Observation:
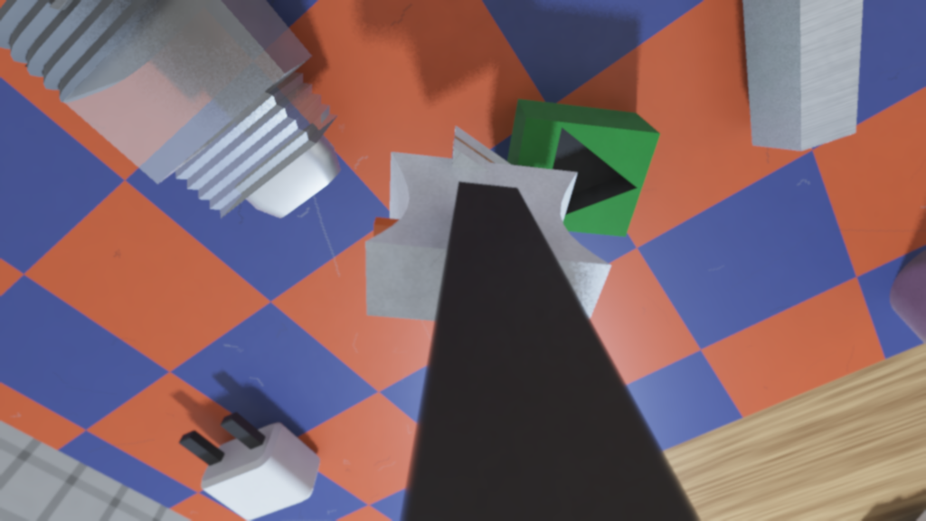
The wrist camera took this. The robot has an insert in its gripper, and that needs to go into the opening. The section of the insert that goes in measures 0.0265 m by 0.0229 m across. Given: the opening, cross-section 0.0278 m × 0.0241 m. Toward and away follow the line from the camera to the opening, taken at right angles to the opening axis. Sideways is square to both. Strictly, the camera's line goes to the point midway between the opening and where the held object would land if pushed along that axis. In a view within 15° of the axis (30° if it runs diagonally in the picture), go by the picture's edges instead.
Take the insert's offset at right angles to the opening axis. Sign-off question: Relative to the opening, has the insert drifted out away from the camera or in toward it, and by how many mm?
In toward the camera, 12.1 mm
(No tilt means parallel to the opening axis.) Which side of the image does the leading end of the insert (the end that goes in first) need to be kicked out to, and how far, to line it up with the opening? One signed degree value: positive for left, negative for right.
3°
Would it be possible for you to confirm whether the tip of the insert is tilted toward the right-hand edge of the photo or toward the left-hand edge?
It is tilted toward the right-hand edge.
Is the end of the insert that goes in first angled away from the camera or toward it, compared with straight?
toward
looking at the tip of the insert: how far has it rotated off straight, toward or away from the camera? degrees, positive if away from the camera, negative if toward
-6°
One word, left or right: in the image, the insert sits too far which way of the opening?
left
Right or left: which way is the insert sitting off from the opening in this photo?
left
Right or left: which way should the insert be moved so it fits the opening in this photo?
right
